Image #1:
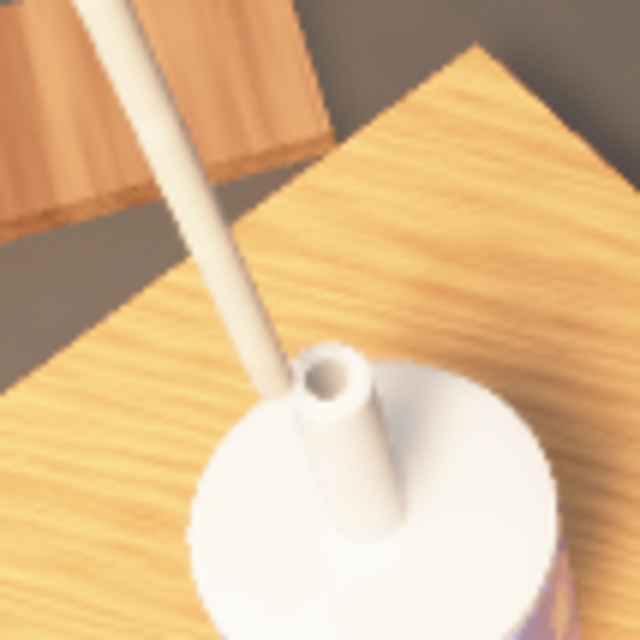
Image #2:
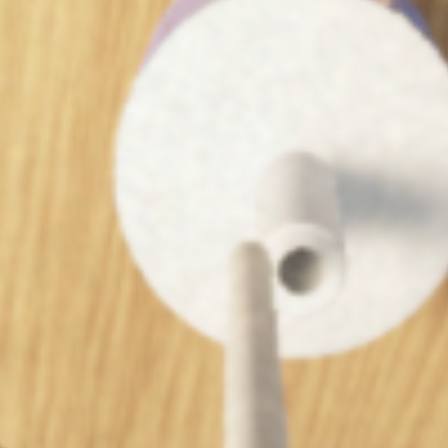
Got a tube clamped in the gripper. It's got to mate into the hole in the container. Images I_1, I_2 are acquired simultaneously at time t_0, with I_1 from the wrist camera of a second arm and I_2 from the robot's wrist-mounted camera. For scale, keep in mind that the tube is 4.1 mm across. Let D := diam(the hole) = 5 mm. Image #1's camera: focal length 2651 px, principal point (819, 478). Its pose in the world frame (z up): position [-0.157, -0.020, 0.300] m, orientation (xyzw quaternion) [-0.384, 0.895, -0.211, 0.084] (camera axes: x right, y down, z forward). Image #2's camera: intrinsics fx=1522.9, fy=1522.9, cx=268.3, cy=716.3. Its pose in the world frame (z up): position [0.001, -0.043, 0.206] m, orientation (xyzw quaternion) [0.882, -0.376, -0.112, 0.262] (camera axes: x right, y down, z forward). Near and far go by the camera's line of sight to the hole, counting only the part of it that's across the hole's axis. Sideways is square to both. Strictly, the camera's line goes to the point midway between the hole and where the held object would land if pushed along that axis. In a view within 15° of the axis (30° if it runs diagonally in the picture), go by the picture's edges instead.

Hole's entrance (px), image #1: (327, 379)
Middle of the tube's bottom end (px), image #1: (275, 382)
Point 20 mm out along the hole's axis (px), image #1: (295, 282)
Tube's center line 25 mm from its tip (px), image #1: (215, 248)
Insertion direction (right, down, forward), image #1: [-0.01, 0.44, 0.90]
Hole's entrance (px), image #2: (300, 272)
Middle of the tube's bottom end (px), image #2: (250, 262)
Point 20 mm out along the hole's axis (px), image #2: (304, 340)
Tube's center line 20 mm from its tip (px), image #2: (252, 321)
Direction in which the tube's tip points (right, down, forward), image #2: [-0.02, -0.50, 0.87]
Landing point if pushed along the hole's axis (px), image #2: (251, 237)
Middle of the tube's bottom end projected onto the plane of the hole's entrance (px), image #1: (288, 419)
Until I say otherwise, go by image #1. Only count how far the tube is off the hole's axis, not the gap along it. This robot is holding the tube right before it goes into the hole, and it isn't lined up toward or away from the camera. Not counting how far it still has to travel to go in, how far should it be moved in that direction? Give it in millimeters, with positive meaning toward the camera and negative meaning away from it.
-3.1 mm
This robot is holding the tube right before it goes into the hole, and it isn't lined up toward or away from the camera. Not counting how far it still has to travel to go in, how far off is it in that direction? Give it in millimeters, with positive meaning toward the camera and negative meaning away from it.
+3.1 mm
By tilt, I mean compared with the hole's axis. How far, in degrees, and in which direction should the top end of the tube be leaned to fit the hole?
2.3° to the right
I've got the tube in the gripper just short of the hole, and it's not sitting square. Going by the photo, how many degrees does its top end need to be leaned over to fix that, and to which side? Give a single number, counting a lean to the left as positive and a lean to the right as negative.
-2.3°
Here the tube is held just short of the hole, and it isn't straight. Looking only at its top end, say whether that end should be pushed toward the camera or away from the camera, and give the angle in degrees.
Toward the camera, 2.3°
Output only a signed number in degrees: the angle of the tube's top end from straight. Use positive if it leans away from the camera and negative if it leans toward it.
2.3
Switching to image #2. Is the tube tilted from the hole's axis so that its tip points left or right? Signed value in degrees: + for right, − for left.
-1.2
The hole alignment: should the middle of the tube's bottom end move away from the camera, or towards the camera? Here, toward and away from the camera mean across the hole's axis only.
Away
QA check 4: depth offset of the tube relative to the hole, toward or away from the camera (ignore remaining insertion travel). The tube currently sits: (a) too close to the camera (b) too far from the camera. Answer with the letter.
a
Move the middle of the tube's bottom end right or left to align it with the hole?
Right
